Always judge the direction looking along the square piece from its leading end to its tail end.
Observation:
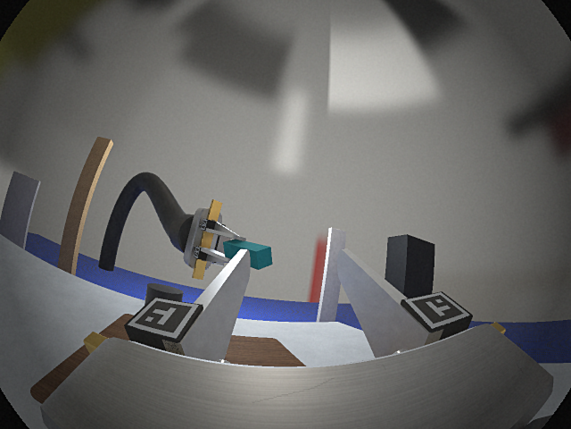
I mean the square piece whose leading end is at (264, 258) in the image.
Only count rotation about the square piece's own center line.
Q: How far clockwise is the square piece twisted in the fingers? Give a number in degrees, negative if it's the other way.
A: -25
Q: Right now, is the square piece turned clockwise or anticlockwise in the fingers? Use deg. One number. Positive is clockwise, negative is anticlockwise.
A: -25
